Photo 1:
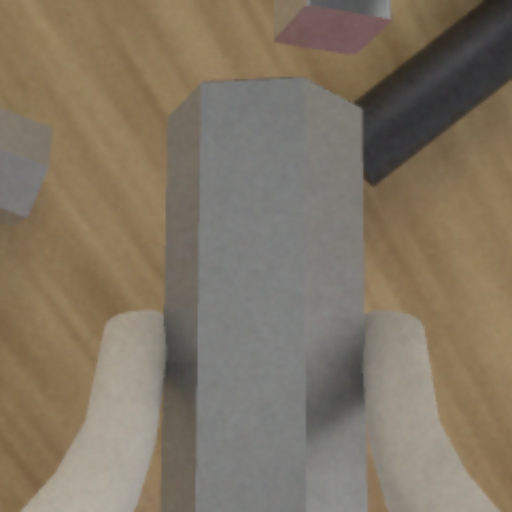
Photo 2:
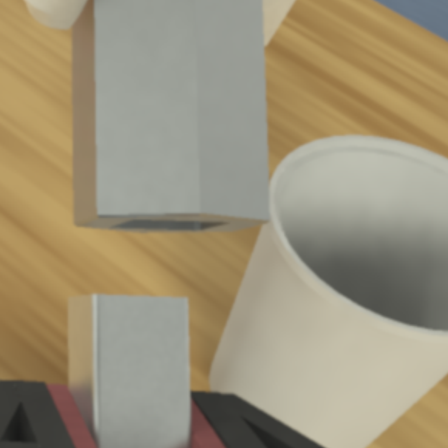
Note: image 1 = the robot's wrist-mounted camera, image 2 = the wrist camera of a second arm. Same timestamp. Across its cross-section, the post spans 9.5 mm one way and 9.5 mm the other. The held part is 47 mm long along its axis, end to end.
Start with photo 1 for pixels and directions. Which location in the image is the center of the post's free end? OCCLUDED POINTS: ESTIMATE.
(331, 31)
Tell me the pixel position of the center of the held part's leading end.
(264, 110)
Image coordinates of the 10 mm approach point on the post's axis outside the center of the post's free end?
(332, 123)
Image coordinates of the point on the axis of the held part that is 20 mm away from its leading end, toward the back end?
(263, 301)
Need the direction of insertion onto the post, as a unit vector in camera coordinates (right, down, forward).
[0.00, -0.98, 0.21]
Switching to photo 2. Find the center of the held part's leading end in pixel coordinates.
(167, 225)
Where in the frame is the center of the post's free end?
(125, 297)
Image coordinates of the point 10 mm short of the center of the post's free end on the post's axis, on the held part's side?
(124, 199)
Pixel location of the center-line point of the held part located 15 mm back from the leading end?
(164, 85)
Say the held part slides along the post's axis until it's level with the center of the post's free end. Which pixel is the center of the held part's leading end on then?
(169, 300)
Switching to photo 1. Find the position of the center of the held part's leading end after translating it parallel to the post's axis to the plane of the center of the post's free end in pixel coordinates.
(264, 37)
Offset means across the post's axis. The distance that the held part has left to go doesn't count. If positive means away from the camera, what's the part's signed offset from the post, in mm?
+1.6 mm
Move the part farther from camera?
No
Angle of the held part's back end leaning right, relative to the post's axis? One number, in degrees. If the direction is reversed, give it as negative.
0
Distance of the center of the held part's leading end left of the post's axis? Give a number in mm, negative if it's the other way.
7.0
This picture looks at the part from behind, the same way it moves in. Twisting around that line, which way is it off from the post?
Clockwise.
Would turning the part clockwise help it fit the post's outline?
No.
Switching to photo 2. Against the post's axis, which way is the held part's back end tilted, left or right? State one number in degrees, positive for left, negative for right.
0
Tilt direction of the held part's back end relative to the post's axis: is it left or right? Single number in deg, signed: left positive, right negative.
0
